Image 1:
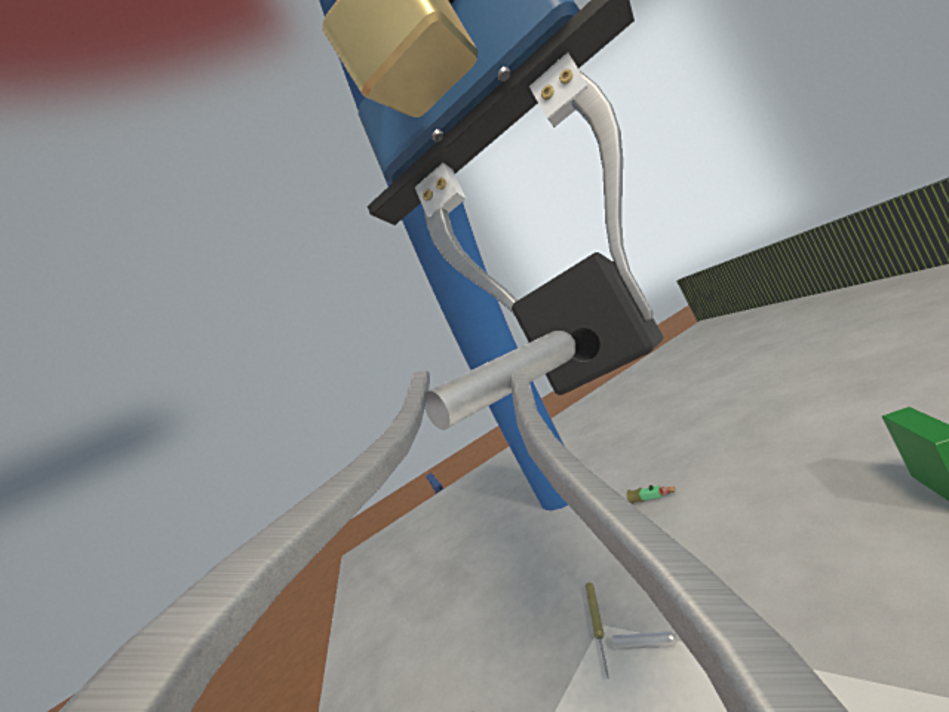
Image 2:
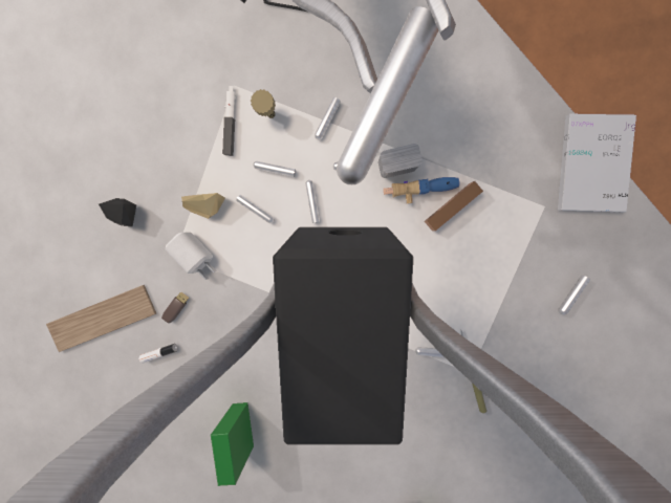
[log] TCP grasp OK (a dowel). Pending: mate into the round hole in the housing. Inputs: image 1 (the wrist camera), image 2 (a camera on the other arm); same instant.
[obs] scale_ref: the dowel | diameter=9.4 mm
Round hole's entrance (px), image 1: (583, 344)
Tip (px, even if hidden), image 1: (568, 342)
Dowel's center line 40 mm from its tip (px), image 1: (465, 395)
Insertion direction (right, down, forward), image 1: [0.44, -0.09, 0.89]
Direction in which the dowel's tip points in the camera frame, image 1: [0.72, -0.33, 0.61]
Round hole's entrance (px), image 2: (345, 232)
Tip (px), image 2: (345, 183)
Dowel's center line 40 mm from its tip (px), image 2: (409, 51)
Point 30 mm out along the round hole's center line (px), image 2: (345, 132)
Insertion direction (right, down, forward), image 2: [0.00, 0.97, 0.24]
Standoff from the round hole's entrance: 15.3 mm
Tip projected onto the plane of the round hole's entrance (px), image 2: (345, 233)
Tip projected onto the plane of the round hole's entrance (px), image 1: (580, 339)
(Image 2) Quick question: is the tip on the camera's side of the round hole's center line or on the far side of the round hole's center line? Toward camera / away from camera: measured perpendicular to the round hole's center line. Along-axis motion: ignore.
Camera's side
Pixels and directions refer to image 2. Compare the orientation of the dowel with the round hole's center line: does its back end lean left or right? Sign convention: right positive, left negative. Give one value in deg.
27
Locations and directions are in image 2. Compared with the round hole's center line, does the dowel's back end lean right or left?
Right
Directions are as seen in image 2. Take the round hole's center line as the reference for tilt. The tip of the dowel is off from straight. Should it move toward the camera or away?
away
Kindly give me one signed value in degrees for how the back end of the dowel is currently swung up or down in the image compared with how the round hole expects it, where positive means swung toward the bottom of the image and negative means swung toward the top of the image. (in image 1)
+15°
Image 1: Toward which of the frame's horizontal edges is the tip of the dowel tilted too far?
Toward the top edge
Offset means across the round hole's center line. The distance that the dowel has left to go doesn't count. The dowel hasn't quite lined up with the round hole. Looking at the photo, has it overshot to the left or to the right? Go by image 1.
It has overshot to the left.
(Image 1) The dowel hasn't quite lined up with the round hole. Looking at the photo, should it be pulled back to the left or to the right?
It should be pulled back to the right.
